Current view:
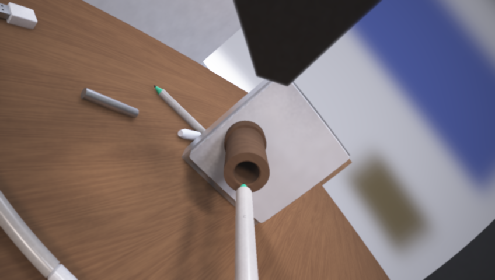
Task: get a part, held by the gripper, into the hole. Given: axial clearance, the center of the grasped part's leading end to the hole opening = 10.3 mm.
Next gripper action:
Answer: It's lined up and straight, so guide it straight in.
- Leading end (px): [243, 183]
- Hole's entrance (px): [246, 173]
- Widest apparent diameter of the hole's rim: 26 px
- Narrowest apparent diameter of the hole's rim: 22 px
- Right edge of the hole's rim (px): [259, 173]
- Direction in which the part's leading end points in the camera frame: [-0.03, -0.37, 0.93]
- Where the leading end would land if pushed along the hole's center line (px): [243, 175]
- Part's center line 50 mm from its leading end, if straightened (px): [245, 245]
